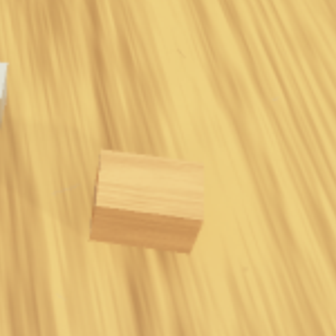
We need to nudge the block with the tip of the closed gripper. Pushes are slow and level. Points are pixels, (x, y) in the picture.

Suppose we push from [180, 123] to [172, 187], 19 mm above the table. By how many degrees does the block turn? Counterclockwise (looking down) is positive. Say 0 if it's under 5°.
-17
